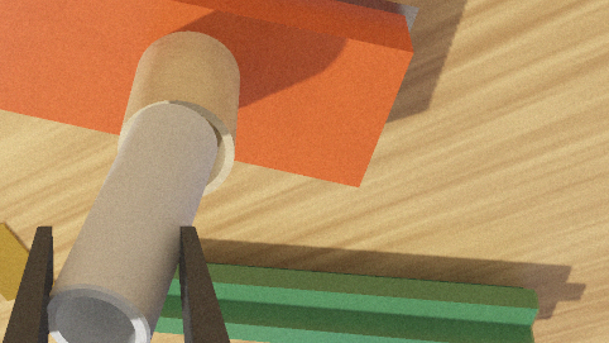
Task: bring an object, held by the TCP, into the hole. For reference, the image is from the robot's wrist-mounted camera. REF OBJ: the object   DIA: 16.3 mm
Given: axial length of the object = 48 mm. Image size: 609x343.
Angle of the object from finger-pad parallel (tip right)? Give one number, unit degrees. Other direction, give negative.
16
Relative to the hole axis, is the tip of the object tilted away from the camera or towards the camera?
Towards
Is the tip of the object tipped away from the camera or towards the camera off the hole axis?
Towards
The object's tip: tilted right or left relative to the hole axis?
Right
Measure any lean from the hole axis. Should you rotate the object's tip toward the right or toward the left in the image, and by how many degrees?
Toward the left, 8°
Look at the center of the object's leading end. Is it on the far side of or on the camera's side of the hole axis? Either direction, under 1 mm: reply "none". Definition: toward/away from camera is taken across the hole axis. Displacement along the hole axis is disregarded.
Camera's side
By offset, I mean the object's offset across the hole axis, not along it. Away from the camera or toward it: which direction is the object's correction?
Away from the camera.
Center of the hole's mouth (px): [175, 152]
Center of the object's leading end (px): [173, 142]
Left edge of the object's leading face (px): [130, 132]
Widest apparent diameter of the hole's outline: 99 px
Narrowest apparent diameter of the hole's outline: 84 px
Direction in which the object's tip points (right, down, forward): [0.28, -0.64, 0.71]
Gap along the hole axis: 9.9 mm
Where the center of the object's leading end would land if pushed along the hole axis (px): [177, 115]
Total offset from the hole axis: 8.2 mm
